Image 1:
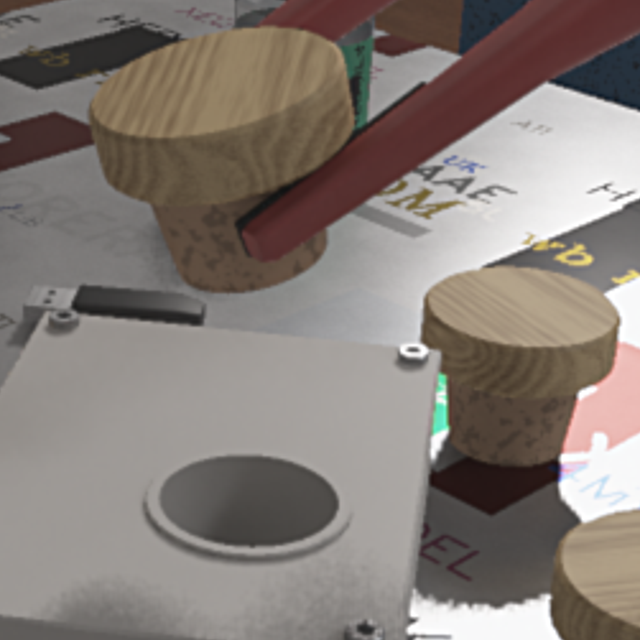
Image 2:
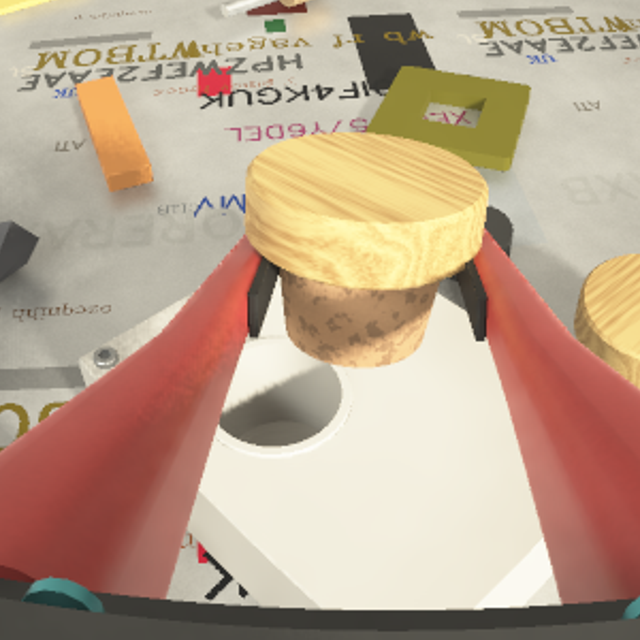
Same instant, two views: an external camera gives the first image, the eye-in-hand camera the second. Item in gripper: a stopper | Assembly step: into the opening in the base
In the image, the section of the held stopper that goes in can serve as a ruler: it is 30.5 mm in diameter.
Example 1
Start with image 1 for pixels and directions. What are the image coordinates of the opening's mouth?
(248, 499)

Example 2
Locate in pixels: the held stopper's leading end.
(252, 254)

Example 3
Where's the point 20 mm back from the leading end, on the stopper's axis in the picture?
(228, 148)

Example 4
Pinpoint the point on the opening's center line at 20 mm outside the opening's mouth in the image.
(253, 396)

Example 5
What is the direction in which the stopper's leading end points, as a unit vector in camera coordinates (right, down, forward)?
[0.20, 0.78, 0.59]

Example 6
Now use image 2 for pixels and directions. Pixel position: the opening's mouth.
(274, 392)

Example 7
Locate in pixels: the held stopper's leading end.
(354, 328)

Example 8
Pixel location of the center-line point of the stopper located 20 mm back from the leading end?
(362, 235)

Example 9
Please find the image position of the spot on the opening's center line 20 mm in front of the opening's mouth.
(268, 334)

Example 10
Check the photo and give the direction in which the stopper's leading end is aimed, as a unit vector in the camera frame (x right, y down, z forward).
[-0.08, 0.94, 0.33]

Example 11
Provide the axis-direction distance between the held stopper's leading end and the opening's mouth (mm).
35.9

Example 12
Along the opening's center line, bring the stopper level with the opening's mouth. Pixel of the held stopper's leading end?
(354, 438)

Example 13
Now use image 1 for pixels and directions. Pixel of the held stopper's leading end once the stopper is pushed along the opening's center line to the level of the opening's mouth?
(245, 435)

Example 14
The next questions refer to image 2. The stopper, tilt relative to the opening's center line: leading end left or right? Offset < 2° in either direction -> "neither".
left

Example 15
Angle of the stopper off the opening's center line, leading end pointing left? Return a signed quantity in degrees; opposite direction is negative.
5

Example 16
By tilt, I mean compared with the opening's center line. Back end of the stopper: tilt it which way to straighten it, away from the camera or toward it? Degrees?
Toward the camera, 13°

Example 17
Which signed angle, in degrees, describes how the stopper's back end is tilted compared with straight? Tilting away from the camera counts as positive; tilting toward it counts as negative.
+13°

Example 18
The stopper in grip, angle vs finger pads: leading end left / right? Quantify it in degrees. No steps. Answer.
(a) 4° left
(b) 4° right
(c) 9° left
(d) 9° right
a

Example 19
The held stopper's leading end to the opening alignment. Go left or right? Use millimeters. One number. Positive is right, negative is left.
-17.5

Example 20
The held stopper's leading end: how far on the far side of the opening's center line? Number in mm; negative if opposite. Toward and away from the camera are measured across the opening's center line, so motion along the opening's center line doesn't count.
-14.4

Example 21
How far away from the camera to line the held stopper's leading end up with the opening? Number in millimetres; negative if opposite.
14.4

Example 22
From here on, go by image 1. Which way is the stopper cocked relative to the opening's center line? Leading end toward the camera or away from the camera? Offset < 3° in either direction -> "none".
away
